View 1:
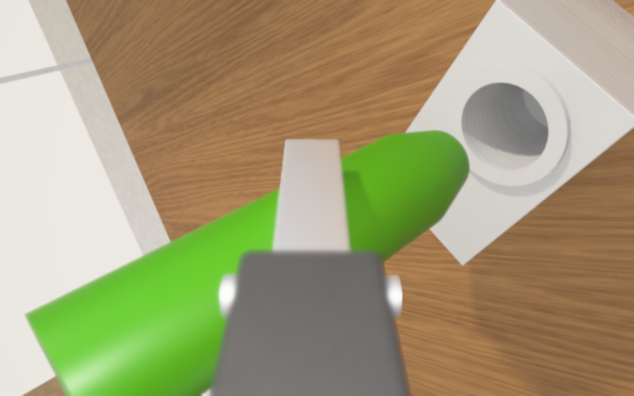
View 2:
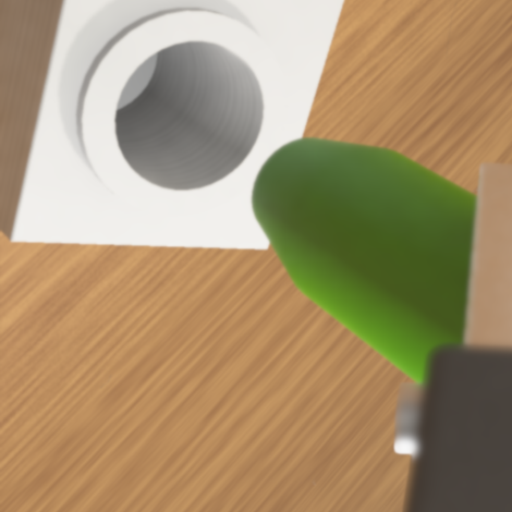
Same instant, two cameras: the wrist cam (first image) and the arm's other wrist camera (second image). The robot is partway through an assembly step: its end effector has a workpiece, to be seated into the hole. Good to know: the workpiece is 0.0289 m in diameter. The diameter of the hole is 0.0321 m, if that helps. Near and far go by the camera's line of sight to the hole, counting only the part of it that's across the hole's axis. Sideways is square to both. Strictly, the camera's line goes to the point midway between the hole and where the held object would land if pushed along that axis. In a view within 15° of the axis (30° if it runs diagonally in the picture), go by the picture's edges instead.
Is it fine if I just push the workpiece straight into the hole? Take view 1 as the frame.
Yes. It's lined up and straight, so guide it straight in.
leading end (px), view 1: [440, 161]
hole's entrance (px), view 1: [501, 128]
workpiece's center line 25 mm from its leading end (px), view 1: [388, 192]
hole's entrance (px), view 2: [194, 118]
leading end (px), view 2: [300, 188]
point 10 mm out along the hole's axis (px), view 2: [220, 135]
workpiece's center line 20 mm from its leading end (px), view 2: [368, 233]
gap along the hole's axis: 36 mm
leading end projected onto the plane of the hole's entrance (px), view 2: [197, 121]
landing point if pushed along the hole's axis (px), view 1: [501, 125]
